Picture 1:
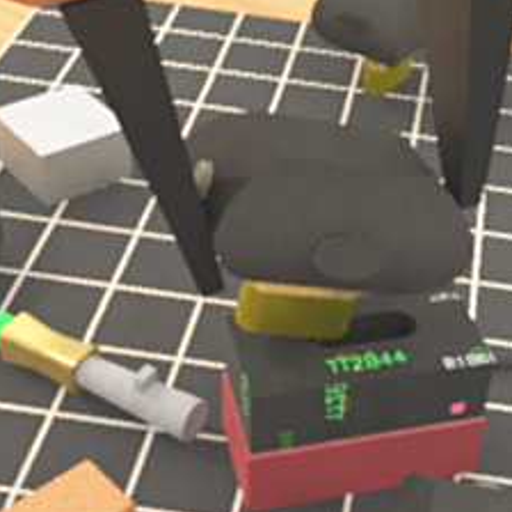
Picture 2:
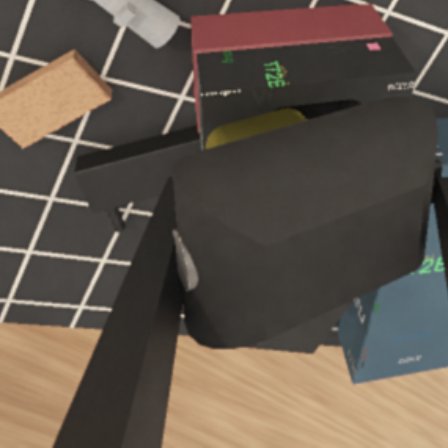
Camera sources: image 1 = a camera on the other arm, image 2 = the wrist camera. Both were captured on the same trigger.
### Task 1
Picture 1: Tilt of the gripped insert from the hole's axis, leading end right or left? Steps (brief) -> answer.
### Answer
Leading end at (290, 325)
30 mm back along its center line: (323, 213)
If it were straight, that would be at (295, 221)
The difference has a component of 27.1 px right
At about 4.55 px/mm, that's 27.1 / 4.55 = 6.0 mm
Its back end leans asin(6.0 / 30) = 12° that way, so its leading end points left
Final answer: left
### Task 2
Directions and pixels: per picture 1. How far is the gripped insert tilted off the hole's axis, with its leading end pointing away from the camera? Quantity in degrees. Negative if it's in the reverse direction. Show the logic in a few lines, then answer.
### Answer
If it were straight, the gripped insert would be seen about 49° from end-on
It's seen about 60° from end-on
Its back end leans 60 - 49 = 11° away from the camera, so its leading end points towards the camera
Final answer: -11
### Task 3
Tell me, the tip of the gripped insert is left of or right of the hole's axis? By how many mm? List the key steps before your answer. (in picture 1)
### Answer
Leading end at (290, 325), hole at (361, 329)
Gap along the axis ≈ 3.5 mm
Pushed straight in, it lands at (289, 336)
Its miss has a component of 71.6 px left
Scale that way ≈ 4.18 px/mm
Offset = 71.6 / 4.18 = 17.1 mm
Final answer: left, 17.1 mm
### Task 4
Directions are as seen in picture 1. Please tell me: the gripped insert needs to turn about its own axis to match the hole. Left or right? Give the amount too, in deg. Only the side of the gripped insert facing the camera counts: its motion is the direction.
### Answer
right, 1 degree
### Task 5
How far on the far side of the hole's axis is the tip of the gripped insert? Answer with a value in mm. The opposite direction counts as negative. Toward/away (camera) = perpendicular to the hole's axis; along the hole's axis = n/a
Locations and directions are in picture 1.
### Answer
-4.8
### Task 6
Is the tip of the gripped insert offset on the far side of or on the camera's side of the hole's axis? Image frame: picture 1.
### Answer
camera's side
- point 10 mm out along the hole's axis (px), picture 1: (365, 297)
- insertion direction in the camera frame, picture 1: [-0.09, 0.75, 0.66]
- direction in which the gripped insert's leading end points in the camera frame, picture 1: [-0.29, 0.83, 0.48]
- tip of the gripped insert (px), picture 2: (254, 131)
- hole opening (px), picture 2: (316, 117)
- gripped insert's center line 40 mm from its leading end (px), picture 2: (330, 235)
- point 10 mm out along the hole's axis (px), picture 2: (325, 142)
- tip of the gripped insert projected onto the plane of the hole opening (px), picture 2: (252, 122)
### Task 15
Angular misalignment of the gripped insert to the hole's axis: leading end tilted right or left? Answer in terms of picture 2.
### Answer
left
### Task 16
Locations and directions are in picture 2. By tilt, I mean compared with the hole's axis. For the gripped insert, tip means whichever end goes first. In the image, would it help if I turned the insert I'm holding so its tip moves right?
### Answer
Yes
